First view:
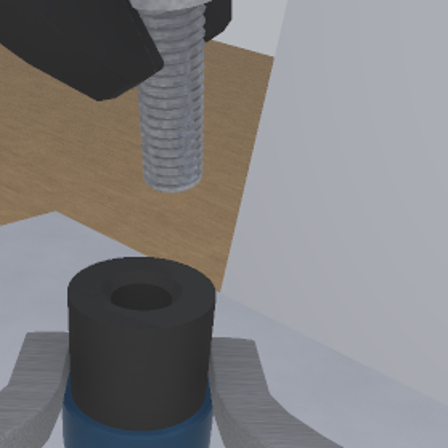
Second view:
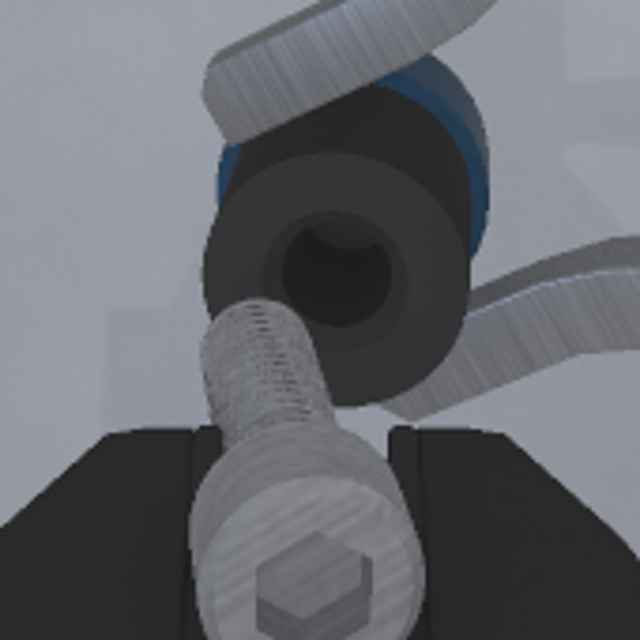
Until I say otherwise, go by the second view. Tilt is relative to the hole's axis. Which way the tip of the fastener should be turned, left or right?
It should be turned to the right.
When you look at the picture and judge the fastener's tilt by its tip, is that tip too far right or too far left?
The tip is too far left.
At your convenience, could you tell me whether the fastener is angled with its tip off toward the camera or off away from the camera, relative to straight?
Away
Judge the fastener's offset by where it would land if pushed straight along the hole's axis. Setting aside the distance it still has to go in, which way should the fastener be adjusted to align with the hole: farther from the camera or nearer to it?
Farther
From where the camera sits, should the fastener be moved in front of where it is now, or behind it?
behind
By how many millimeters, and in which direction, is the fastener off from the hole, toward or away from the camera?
0.7 mm toward the camera
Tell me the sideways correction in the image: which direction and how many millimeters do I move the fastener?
Right, 4.5 mm
